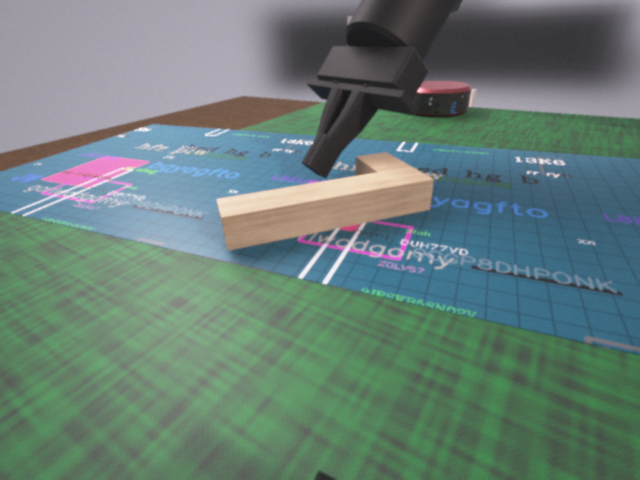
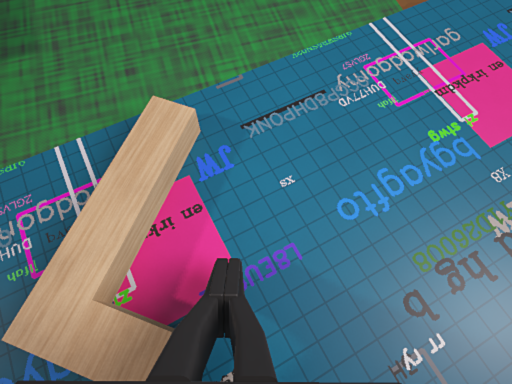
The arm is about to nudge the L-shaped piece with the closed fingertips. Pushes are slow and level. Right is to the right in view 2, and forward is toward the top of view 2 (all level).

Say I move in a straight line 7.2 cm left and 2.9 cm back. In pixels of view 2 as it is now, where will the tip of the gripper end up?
(65, 342)

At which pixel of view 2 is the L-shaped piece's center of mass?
(122, 239)

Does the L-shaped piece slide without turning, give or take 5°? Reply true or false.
false
